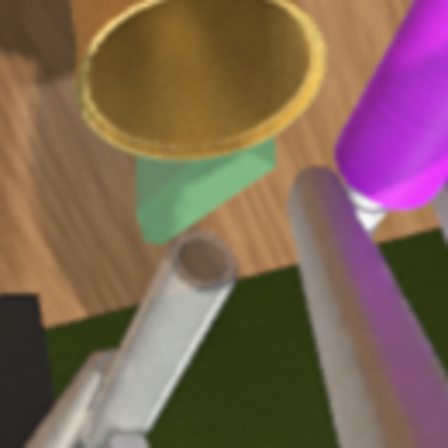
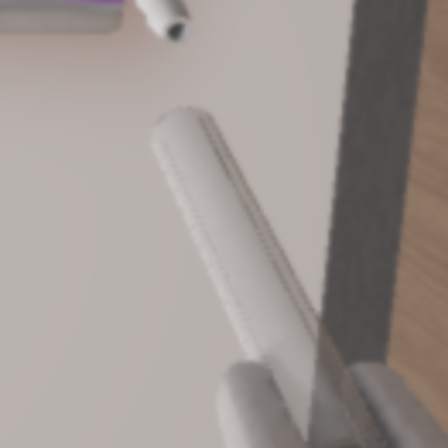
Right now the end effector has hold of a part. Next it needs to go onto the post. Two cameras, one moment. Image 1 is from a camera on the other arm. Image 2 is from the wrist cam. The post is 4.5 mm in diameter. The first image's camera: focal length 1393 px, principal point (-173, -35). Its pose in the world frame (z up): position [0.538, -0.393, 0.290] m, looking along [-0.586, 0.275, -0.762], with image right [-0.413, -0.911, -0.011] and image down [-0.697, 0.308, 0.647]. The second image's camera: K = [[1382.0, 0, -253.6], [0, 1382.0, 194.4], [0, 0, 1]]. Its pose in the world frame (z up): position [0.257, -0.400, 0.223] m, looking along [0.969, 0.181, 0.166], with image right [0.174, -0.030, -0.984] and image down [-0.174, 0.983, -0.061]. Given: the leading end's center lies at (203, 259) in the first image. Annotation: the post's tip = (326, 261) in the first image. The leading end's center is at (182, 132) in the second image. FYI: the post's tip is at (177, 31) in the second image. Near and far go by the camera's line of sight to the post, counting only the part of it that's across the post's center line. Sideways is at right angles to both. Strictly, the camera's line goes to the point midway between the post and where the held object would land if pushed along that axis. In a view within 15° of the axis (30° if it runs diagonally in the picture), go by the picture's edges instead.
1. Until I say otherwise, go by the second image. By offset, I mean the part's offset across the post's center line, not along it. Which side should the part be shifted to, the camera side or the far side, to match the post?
The camera side, 10.5 mm.
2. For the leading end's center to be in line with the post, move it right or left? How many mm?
Right, 4.9 mm
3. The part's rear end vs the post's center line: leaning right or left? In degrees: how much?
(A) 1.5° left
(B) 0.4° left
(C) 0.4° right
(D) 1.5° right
A
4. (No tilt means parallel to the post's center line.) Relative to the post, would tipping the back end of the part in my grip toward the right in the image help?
Yes
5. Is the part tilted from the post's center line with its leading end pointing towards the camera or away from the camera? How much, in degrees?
Towards, 1.3°
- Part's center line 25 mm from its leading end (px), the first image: (150, 359)
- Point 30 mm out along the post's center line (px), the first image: (253, 377)
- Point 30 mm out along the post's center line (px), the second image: (270, 184)
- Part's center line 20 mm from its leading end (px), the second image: (236, 241)
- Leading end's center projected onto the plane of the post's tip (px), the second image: (176, 119)
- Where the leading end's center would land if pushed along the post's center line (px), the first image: (208, 247)
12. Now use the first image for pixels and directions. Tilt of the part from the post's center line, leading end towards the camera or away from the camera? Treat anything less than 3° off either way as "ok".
ok
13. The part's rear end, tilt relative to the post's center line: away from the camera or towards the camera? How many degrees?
Towards, 1.6°
